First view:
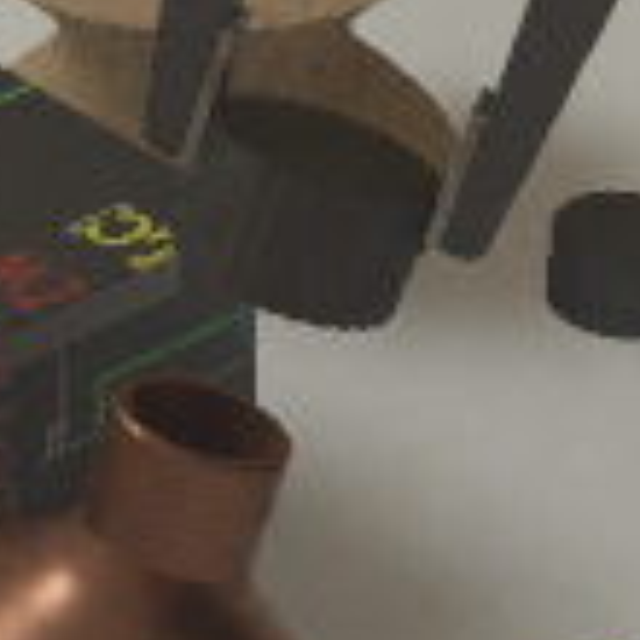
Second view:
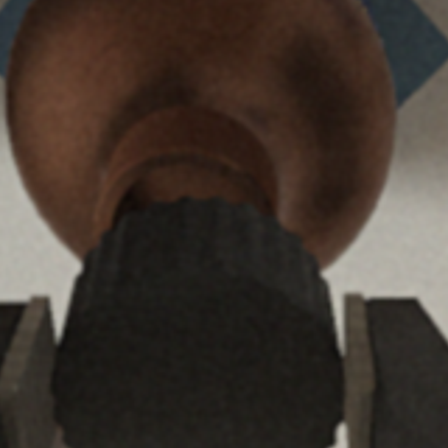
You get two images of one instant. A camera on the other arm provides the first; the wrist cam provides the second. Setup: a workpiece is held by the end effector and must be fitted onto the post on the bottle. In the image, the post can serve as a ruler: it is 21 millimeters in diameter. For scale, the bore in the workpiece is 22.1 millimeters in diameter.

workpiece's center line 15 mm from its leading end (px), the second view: x=201, y=403
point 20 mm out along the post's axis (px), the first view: x=256, y=261
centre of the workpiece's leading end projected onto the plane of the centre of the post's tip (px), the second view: x=212, y=235
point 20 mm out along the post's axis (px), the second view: x=173, y=324
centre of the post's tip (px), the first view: x=204, y=419
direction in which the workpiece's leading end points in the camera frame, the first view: [-0.28, 0.89, 0.35]
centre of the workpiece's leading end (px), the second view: x=203, y=320
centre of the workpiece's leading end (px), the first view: x=282, y=270
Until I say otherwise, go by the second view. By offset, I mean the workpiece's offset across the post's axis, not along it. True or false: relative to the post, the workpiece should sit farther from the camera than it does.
True
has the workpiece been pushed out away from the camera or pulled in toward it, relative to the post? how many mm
pulled in toward the camera, 0.9 mm
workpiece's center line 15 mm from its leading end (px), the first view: x=328, y=148
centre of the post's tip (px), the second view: x=186, y=239
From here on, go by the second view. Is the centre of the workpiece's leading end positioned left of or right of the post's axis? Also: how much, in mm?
right, 2.8 mm
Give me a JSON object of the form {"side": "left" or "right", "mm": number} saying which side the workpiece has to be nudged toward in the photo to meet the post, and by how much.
{"side": "left", "mm": 2.8}
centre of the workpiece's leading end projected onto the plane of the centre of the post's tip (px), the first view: x=229, y=427
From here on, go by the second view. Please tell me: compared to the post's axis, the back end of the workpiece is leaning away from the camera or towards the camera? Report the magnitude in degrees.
towards, 0.5 degrees
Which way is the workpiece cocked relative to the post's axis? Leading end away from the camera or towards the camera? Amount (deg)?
away, 0.5 degrees
